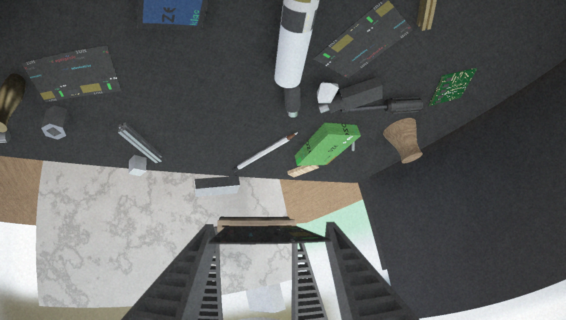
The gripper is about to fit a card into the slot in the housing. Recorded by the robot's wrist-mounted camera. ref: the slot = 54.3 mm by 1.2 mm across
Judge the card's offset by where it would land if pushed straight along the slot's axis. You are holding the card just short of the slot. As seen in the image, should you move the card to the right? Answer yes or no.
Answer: No
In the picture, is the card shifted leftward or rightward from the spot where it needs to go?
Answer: It's shifted rightward.
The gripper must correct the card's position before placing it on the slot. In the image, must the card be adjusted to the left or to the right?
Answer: To the left
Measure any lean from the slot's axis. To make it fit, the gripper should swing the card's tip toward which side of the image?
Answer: Left
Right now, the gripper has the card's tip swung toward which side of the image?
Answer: Right
